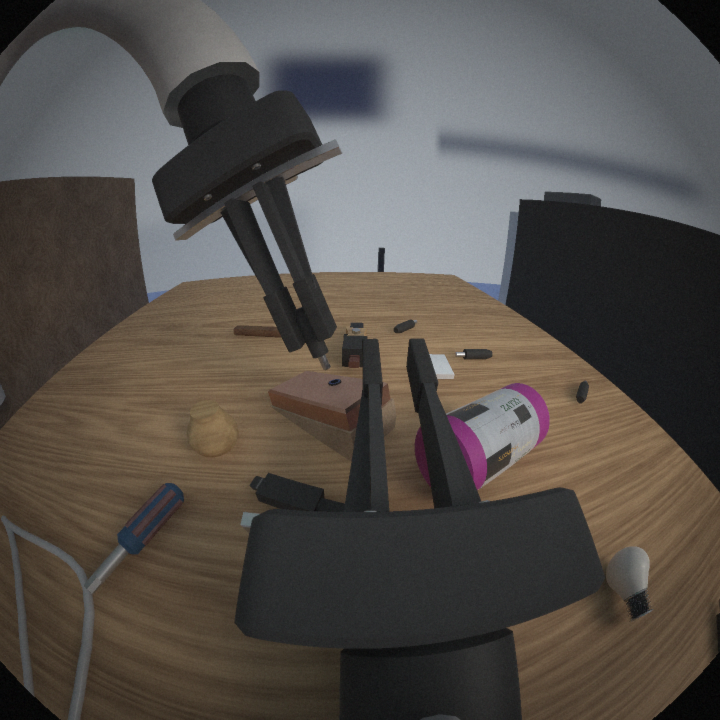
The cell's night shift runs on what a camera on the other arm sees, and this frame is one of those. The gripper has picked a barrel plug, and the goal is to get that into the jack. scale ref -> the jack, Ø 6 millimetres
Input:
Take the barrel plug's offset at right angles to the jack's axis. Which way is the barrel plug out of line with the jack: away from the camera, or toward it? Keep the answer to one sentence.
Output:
It is out of line toward the camera.
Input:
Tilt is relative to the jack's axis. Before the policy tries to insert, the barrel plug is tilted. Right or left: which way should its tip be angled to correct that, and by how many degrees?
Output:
Left, 11 degrees
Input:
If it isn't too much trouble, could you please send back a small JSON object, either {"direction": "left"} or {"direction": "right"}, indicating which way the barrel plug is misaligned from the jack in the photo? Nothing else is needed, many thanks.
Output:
{"direction": "left"}
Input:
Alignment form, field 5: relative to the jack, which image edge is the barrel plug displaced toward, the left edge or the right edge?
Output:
Left edge
